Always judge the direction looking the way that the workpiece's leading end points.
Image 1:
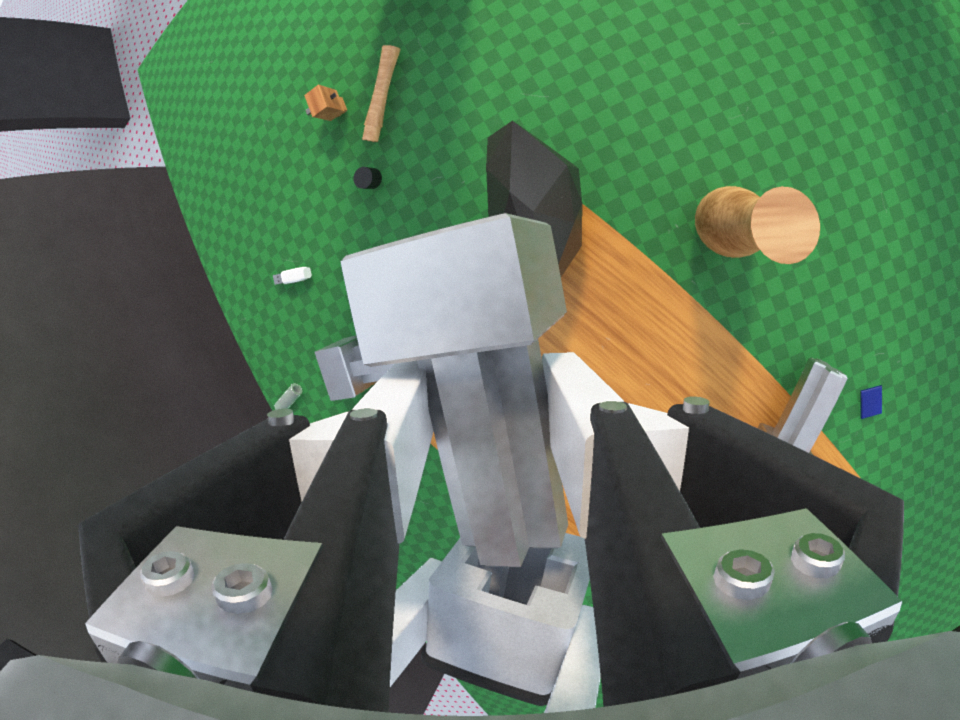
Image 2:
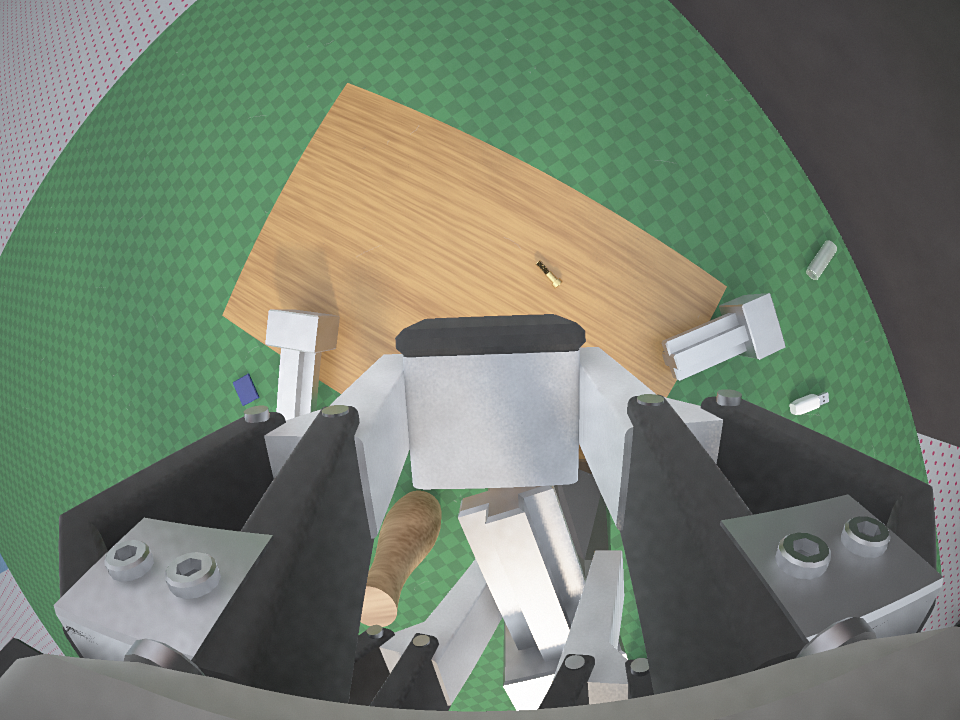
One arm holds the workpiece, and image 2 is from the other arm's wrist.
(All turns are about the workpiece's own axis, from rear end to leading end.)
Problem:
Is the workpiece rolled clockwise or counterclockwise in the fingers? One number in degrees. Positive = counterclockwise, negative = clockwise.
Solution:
-20
